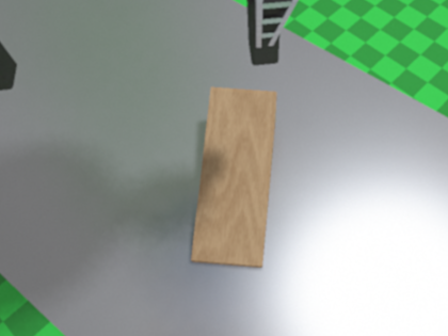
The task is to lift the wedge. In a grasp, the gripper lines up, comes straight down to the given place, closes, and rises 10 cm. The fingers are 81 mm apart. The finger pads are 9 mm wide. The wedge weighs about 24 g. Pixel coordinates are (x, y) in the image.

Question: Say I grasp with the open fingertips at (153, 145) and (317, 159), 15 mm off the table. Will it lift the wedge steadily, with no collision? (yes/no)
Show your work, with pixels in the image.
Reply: Way in: clear.
The fingers overlap it by 4 mm from their tips.
Width at the pads: 32 mm
Once gripped, the pads press on it head-on.
Weight: about 24 g
Center of mass: (238, 158), 0 mm horizontally from the middle of where it's gripped
The pads can hold that.
Answer: yes
